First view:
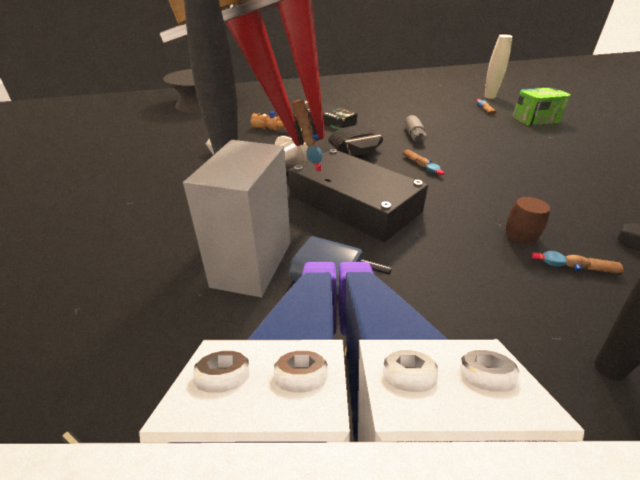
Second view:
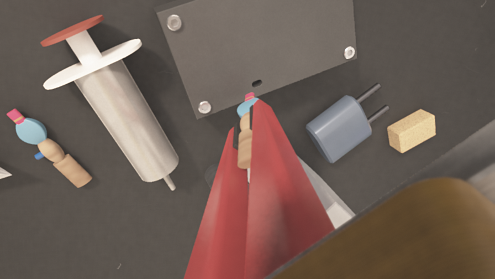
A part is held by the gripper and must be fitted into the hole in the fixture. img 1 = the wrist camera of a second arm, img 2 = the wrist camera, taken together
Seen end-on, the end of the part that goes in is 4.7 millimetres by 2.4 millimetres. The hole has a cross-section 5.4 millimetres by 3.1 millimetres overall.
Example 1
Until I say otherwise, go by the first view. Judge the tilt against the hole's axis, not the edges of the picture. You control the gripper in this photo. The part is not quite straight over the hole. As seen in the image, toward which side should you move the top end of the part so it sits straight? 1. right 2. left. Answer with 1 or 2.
1

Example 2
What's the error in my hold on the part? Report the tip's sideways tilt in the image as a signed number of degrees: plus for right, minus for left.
17°

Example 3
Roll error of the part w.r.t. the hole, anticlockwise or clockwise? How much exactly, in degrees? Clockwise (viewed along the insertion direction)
Can't tell exactly from this view: somewhere between 1 deg anticlockwise and 28 deg anticlockwise. A closer look or another angle would help.
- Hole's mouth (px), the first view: (327, 180)
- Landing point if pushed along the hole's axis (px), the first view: (319, 178)
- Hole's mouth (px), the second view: (257, 83)
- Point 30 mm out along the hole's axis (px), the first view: (328, 140)

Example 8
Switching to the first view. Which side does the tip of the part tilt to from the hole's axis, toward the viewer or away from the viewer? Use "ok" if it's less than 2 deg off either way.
Toward

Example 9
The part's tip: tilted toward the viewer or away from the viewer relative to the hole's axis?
Toward
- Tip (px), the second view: (249, 95)
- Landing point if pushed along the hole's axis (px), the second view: (245, 91)
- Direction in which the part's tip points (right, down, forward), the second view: [0.01, -0.59, 0.81]
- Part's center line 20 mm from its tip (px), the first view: (310, 143)

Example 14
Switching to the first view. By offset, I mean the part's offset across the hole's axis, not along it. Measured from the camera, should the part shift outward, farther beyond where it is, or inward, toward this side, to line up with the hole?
Inward

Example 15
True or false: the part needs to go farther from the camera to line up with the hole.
False
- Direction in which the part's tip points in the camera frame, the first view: [0.28, 0.86, 0.42]

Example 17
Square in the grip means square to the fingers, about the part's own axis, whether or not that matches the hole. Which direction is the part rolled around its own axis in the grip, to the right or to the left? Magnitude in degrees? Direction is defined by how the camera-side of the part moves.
Unclear from this view: probably between 51 deg left and 23 deg left. A closer look or another angle would help.
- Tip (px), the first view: (319, 170)
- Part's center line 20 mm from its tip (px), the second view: (249, 117)

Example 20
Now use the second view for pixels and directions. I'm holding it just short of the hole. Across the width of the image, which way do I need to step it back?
To the right.
